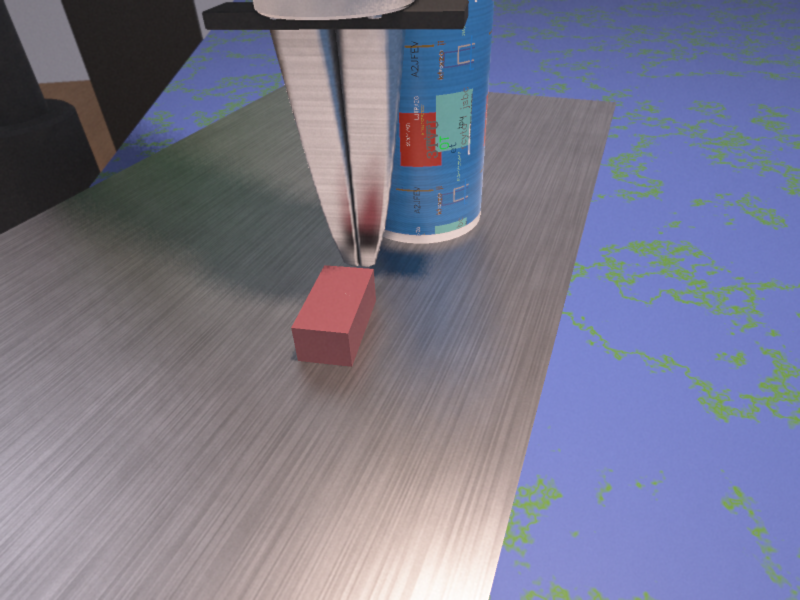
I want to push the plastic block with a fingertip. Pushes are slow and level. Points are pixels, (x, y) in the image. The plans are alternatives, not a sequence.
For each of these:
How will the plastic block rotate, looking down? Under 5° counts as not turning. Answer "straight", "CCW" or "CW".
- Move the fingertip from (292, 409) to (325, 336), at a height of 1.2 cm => straight
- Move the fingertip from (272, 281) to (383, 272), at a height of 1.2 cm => CW
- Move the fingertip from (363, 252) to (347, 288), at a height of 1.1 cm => straight
